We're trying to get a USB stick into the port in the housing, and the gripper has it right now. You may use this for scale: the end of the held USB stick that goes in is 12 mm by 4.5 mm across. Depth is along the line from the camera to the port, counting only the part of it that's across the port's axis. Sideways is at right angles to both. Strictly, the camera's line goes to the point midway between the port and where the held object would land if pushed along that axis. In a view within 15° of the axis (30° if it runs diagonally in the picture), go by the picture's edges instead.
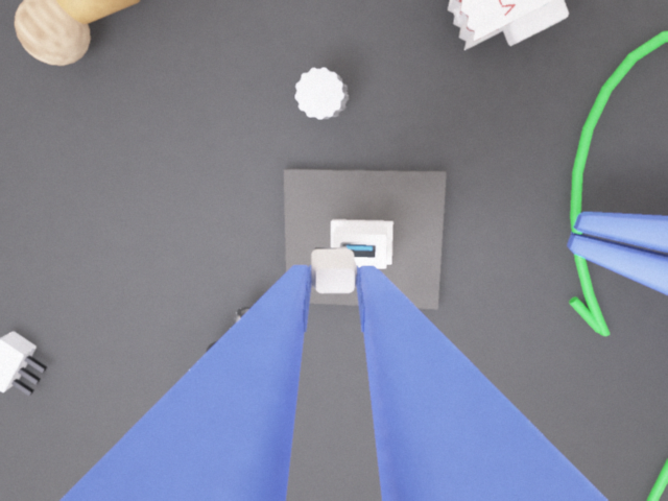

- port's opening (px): (359, 250)
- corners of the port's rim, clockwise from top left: (342, 243), (376, 244), (375, 258), (342, 257)
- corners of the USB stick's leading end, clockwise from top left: (314, 247), (347, 246), (346, 258), (314, 258)
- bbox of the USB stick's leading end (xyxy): [314, 246, 347, 258]
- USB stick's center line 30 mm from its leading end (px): (334, 278)
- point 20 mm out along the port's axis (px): (354, 266)
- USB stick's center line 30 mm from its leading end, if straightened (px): (318, 277)
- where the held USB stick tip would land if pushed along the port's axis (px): (332, 249)
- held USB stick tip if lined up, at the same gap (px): (358, 254)
